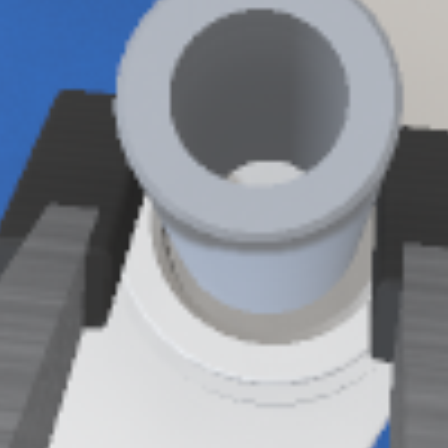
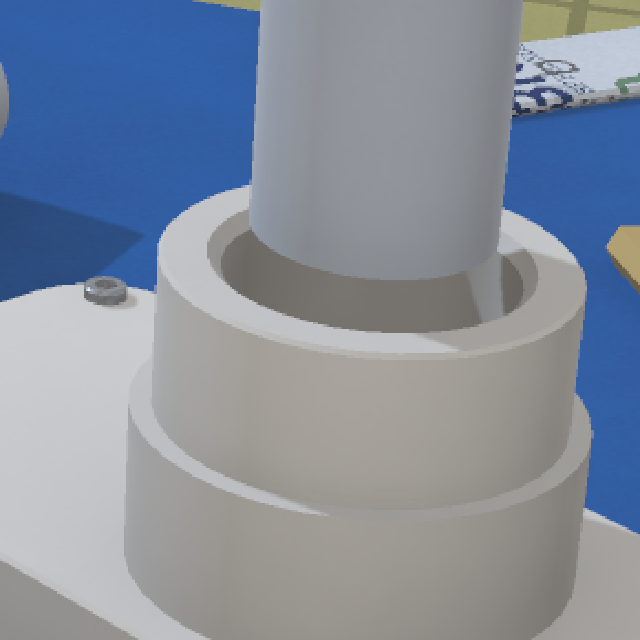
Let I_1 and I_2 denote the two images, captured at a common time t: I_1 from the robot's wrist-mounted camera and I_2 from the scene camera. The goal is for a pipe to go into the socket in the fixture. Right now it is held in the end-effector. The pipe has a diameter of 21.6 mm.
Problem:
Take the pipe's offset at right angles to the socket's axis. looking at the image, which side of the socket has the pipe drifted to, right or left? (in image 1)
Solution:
left

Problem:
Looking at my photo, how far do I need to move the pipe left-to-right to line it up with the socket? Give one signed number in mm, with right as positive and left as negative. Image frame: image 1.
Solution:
+0.7 mm
